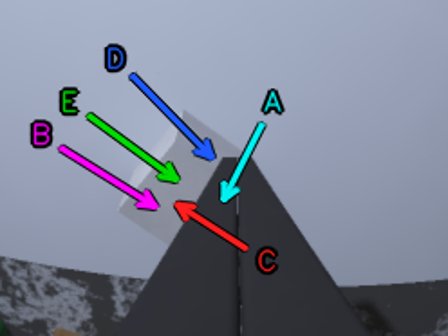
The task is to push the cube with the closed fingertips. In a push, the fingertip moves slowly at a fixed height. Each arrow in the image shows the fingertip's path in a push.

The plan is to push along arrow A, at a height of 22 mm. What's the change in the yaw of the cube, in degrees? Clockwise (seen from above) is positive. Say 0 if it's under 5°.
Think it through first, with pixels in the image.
The push goes from [261, 124] to [223, 199].
In the image, it goes mostly down.
The center of mass is at [189, 184].
The push's line passes right of the center of mass.
Pushing down, right of the center of mass, turns it clockwise.
Answer: 49
